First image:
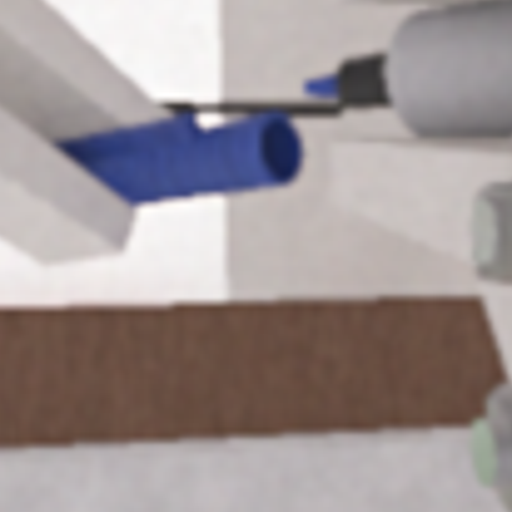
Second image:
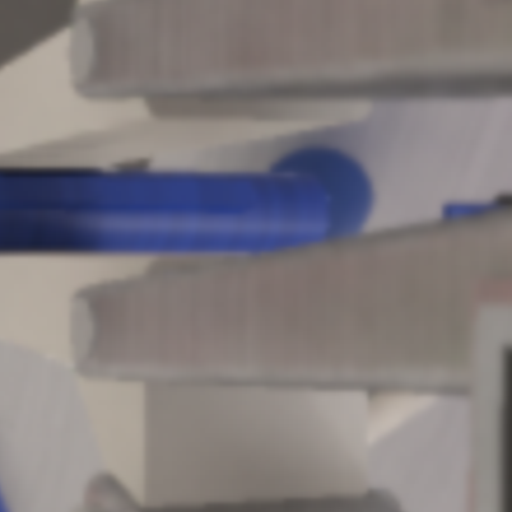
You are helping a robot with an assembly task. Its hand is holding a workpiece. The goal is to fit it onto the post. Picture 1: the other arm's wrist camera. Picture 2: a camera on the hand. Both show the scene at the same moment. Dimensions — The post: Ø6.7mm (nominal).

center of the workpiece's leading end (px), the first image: [281, 148]
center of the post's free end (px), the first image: [308, 88]
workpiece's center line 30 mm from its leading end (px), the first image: [118, 177]
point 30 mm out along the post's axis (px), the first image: [143, 105]
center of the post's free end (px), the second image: [447, 210]
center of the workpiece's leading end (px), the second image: [306, 215]
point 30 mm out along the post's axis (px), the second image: [197, 171]
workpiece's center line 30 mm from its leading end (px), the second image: [62, 211]
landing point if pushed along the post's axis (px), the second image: [394, 228]
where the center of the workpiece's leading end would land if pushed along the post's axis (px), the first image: [350, 144]

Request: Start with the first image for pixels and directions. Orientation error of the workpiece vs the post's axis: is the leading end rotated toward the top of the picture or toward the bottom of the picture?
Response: up

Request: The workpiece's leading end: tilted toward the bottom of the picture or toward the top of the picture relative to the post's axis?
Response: up

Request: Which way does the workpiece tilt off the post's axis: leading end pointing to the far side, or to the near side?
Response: far side

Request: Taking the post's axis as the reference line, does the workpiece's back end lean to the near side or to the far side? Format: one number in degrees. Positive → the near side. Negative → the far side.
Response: 5

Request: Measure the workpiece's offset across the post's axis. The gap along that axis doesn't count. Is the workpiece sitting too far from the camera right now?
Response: Yes

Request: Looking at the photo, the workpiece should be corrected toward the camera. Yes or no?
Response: Yes
